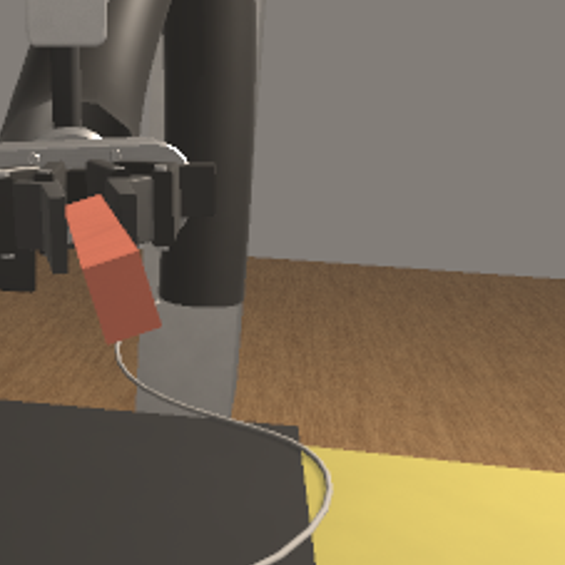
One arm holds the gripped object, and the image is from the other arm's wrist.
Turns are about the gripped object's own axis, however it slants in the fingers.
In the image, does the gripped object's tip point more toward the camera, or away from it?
Toward

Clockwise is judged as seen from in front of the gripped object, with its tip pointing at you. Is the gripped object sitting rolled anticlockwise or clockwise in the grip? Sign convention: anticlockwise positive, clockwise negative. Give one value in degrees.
15

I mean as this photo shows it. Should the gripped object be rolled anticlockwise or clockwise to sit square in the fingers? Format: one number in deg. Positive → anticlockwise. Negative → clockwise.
-15

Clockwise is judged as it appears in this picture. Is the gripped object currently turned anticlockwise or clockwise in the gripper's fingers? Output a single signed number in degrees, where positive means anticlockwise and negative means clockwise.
15
